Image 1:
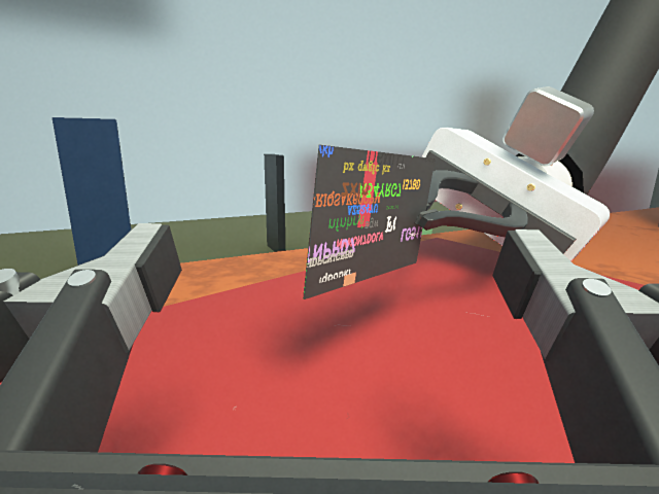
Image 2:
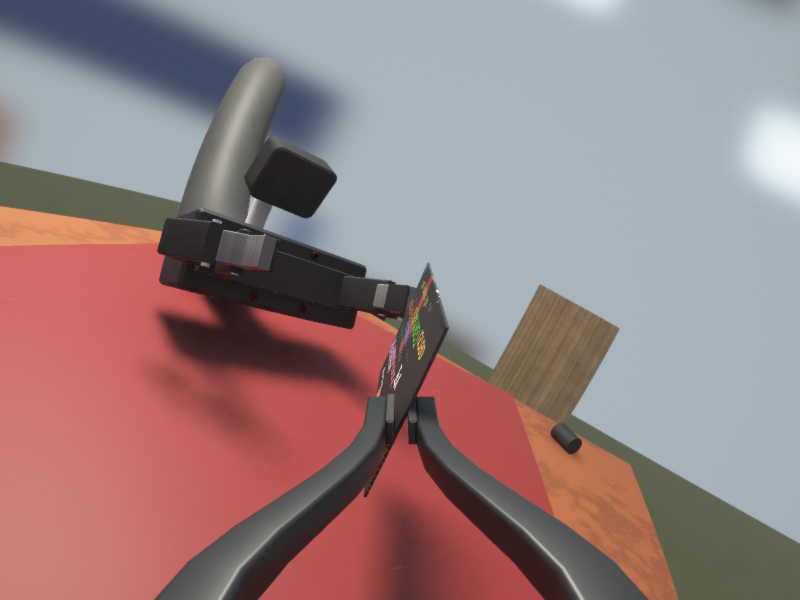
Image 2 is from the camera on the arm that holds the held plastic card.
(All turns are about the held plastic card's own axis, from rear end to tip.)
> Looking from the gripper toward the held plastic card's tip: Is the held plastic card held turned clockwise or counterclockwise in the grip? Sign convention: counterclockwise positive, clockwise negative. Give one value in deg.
-22
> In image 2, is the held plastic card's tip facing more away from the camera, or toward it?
away
